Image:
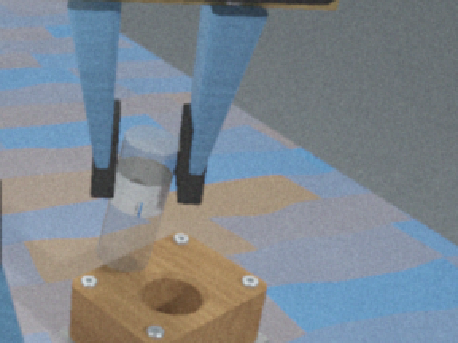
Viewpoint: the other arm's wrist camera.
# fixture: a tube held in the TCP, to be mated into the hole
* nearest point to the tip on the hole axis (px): (173, 283)
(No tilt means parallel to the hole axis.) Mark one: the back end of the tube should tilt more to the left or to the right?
left
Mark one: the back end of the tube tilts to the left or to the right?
right
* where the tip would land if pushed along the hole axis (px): (121, 266)
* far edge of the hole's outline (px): (173, 274)
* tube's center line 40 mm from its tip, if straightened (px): (130, 157)
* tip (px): (121, 257)
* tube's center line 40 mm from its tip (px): (147, 160)
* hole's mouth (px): (172, 292)
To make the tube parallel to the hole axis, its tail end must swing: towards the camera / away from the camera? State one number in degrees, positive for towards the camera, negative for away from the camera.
0
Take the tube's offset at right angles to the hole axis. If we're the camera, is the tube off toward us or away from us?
away from us
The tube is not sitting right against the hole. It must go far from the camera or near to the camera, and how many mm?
Near to the camera, by 11.5 mm.
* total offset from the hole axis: 21.6 mm
